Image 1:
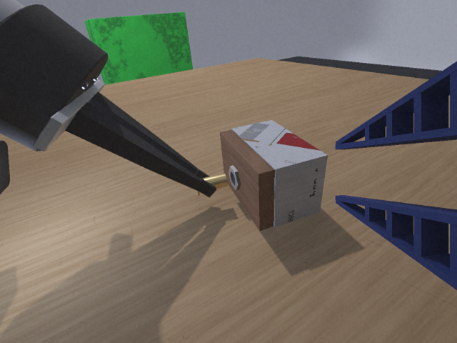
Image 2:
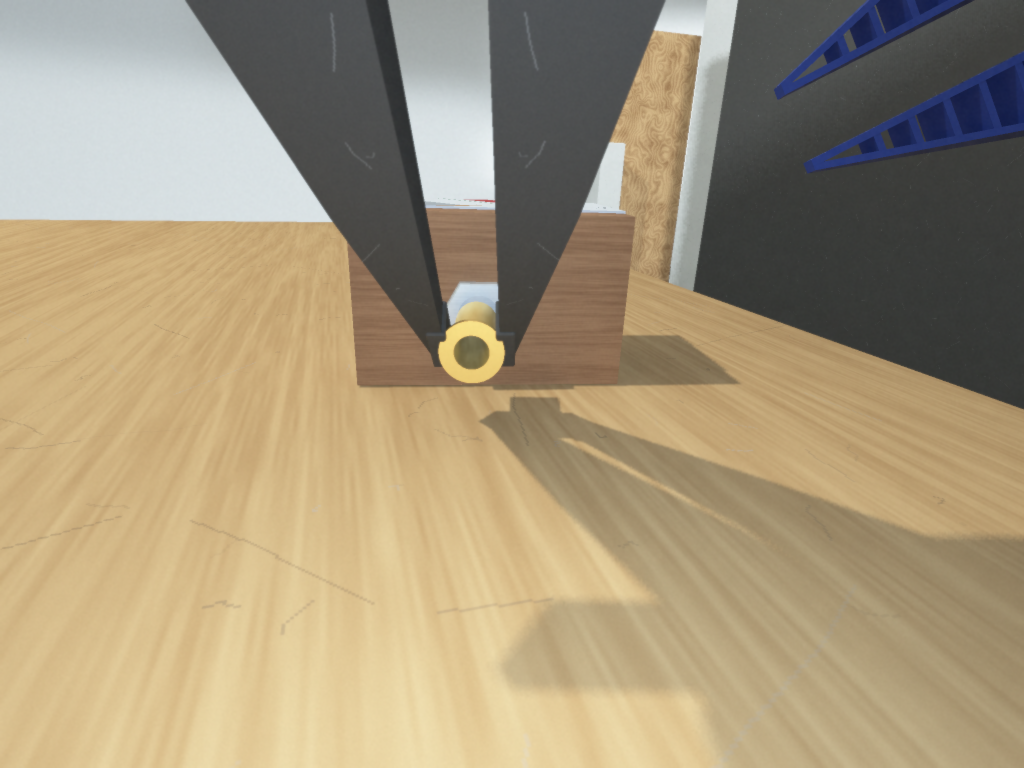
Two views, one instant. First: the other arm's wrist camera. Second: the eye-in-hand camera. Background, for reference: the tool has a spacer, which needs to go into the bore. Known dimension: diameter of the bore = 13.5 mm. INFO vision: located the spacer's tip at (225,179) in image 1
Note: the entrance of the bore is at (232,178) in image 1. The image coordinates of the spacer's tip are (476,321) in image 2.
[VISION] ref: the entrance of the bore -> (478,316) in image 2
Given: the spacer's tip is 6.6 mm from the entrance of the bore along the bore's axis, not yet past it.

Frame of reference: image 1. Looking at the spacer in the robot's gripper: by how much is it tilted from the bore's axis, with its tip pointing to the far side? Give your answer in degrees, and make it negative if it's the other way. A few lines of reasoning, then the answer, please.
If it were straight, the spacer would be seen about 76° from end-on
It's seen about 82° from end-on
Its rear end leans 82 - 76 = 6° to the far side, so its tip points to the near side
Final answer: -6
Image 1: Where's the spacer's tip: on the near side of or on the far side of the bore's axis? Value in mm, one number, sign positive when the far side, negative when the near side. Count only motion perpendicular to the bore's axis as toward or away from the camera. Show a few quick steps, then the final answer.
Image 1: tip at (225,179), bore at (232,178)
Image 2: tip at (476,321), bore at (478,316)
Let g be the gap along the axis, d the offset away from image 1's camera, and s the offset downward in image 1
s ≈ -0.5 mm
In image 1 it looks 6.6 mm out along the axis: 0.96 g + 0.26 d = 6.6
In image 2 it looks -0.9 mm across the axis (right is positive): -0.92 d + 0.39 s = -0.9
Solving: g = 6.7 mm, d = 0.8 mm
Final answer: 0.8
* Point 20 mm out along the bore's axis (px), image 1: (212,183)
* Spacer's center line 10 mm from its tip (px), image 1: (215,182)
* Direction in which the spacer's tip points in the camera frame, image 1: [0.96, -0.22, 0.17]
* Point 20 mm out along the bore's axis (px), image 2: (481,333)
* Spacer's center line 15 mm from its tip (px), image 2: (474,336)
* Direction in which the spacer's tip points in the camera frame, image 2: [-0.01, -0.39, 0.92]
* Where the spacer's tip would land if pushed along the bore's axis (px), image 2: (475,316)
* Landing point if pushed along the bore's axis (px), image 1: (232,178)
